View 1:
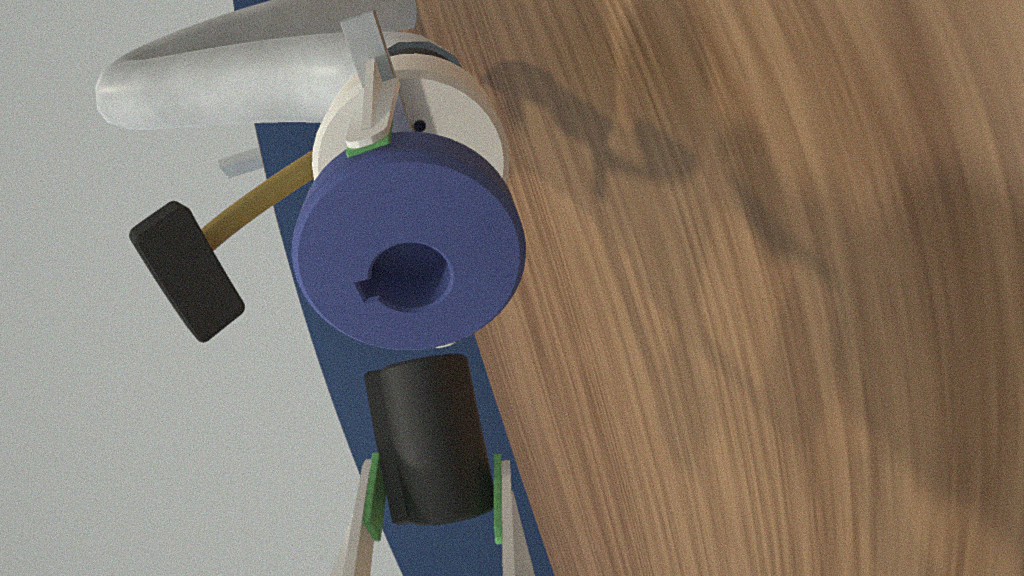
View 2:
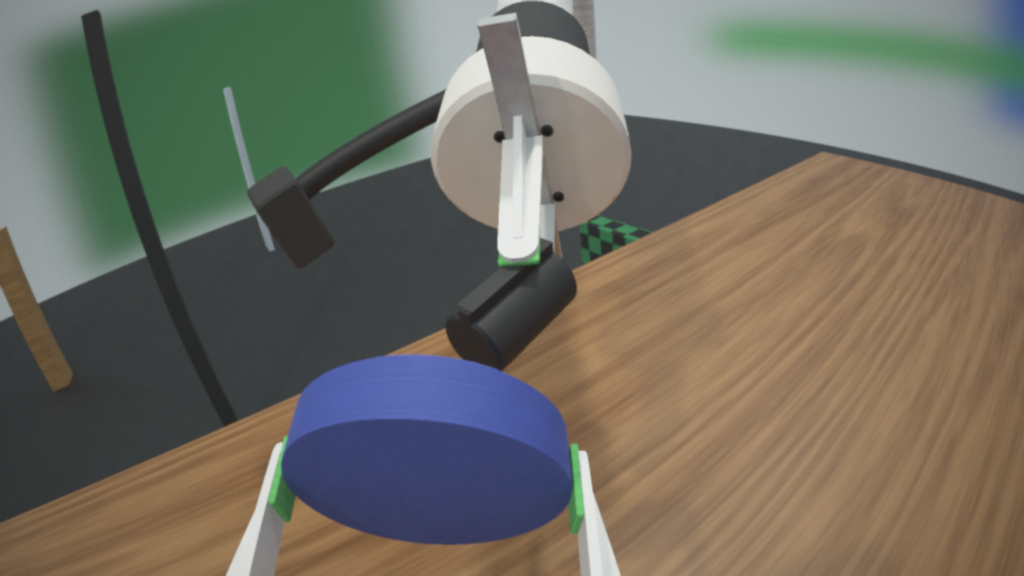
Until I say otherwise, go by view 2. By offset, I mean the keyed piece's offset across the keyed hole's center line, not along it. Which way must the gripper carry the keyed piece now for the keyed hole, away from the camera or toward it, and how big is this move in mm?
Toward the camera, 0.7 mm.
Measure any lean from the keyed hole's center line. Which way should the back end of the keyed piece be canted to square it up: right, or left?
It should be canted left.
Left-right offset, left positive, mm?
-5.5 mm
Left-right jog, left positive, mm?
5.5 mm
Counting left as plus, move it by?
5.5 mm
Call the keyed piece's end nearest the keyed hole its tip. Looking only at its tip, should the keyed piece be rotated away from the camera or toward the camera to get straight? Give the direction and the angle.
Toward the camera, 8°
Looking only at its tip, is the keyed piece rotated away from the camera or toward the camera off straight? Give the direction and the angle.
Away from the camera, 8°
